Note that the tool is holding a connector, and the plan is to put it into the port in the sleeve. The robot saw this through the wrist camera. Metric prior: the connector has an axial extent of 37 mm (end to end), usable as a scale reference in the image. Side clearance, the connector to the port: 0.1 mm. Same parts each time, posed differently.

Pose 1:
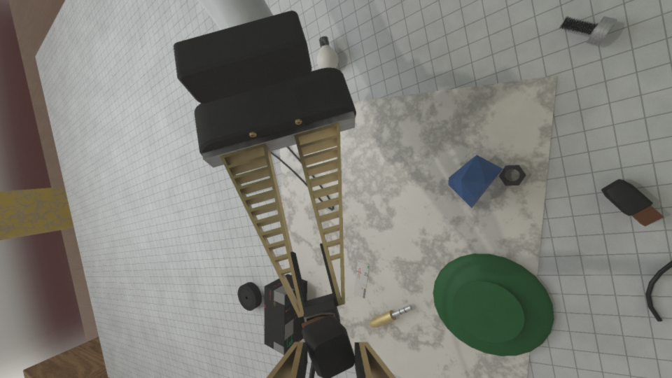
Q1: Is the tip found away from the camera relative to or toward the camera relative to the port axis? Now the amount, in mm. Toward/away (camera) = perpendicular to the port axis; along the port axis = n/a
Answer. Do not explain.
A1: toward, 0.7 mm

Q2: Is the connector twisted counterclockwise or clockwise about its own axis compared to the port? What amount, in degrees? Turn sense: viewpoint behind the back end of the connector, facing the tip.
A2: counterclockwise, 2°

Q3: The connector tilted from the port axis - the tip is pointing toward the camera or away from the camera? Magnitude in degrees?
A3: away, 11°

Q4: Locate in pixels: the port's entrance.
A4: (322, 326)

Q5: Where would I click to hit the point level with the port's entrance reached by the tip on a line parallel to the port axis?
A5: (318, 324)

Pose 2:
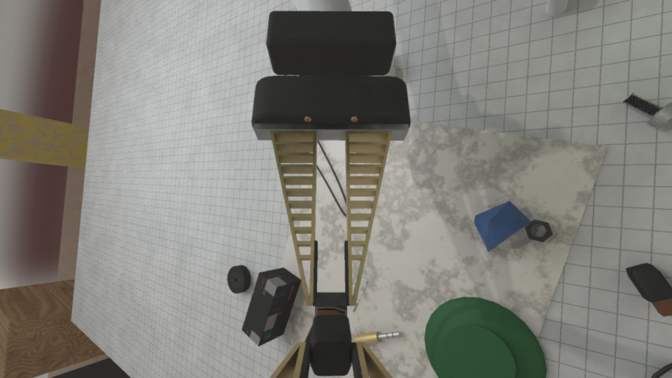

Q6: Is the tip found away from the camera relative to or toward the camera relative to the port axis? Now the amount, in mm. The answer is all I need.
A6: 0.0 mm

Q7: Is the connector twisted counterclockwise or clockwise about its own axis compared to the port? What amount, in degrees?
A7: 0°

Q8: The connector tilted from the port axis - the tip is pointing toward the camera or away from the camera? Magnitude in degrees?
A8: 0°

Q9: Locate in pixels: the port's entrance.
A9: (331, 320)

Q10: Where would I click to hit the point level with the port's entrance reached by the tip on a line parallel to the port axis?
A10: (331, 320)

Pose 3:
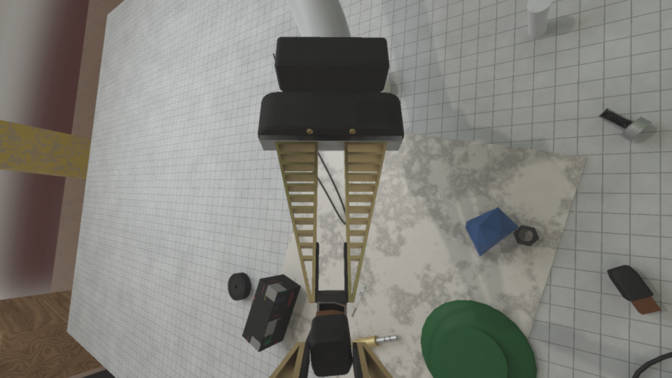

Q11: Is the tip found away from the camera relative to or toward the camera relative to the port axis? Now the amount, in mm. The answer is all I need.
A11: toward, 1.8 mm

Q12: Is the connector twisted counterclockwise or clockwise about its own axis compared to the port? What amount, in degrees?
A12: counterclockwise, 5°

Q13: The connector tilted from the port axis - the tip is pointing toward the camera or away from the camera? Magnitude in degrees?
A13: toward, 2°

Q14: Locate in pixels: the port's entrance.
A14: (331, 314)

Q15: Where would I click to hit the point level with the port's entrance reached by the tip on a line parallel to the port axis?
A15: (330, 311)

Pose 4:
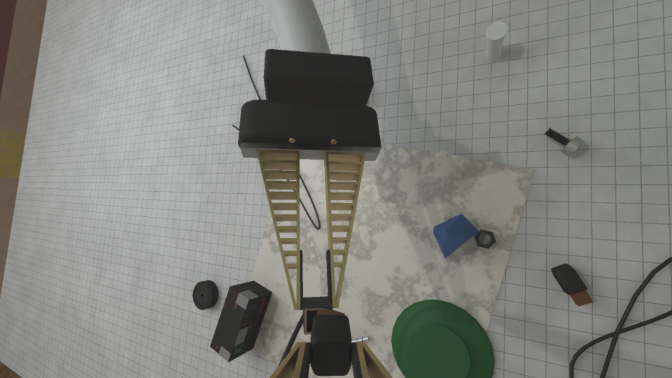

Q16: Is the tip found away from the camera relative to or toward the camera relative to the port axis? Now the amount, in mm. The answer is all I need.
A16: toward, 5.6 mm

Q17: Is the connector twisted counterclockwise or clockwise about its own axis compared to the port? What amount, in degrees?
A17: 0°

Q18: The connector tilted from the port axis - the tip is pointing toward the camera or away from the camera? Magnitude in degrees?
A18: 0°

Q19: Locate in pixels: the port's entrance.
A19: (318, 320)

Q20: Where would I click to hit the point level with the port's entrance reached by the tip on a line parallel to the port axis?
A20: (326, 308)

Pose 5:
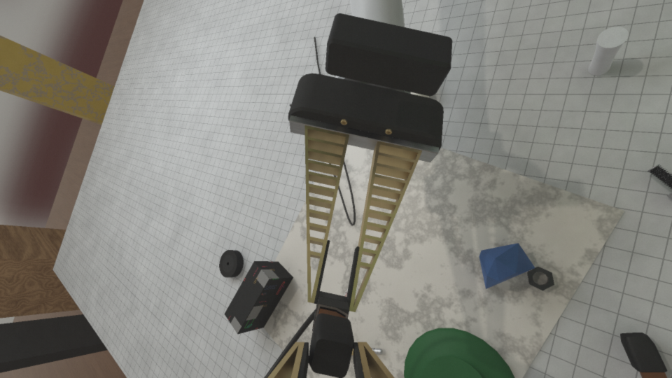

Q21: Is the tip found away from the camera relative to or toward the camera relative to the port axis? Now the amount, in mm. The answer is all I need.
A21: 0.0 mm

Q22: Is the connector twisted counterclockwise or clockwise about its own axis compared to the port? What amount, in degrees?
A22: 0°

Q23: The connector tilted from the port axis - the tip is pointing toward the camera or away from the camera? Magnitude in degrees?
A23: 0°

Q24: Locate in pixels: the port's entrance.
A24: (330, 320)

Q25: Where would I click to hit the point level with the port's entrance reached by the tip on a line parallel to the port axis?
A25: (330, 320)

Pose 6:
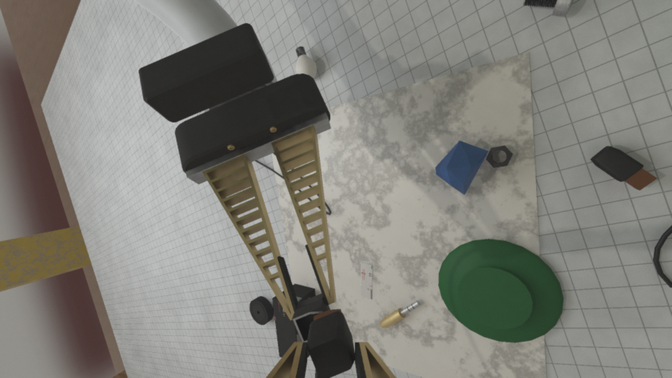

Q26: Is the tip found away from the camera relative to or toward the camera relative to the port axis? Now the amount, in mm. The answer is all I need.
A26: toward, 5.7 mm

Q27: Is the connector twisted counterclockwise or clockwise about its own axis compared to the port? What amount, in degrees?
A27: clockwise, 1°

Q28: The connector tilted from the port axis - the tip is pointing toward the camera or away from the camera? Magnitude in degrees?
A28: away, 1°

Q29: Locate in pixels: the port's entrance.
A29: (311, 325)

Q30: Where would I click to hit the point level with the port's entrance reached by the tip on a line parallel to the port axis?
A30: (331, 318)

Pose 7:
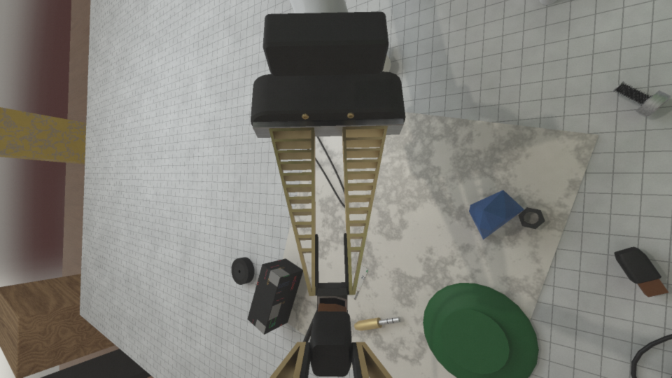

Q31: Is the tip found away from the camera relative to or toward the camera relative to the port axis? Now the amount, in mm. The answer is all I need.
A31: toward, 2.1 mm

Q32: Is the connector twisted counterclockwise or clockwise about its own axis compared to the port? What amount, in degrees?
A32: clockwise, 1°

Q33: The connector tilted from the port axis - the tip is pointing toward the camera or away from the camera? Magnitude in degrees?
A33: toward, 5°

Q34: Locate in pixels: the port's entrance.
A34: (332, 308)

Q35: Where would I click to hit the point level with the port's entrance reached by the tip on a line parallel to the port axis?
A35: (332, 305)

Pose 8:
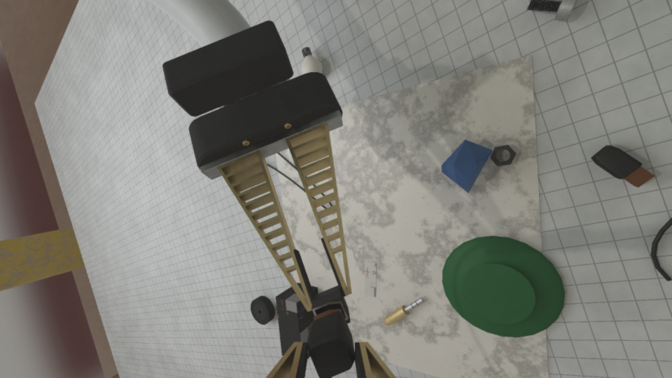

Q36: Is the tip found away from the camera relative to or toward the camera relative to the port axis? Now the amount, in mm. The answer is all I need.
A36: toward, 0.1 mm

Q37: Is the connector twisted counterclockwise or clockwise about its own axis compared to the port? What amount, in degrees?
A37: 0°

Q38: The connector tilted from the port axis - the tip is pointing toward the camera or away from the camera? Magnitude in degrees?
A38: 0°

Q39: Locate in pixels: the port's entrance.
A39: (331, 315)

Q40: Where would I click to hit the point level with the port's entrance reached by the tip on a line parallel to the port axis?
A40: (331, 315)
